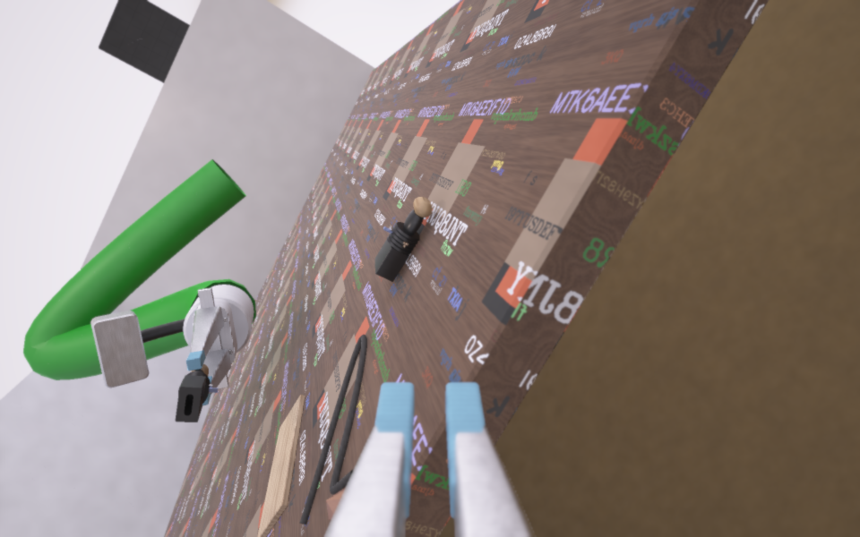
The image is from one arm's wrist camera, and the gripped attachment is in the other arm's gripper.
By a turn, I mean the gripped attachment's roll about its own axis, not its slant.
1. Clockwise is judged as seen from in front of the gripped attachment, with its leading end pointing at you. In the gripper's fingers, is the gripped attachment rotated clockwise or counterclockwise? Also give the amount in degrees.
16 degrees clockwise
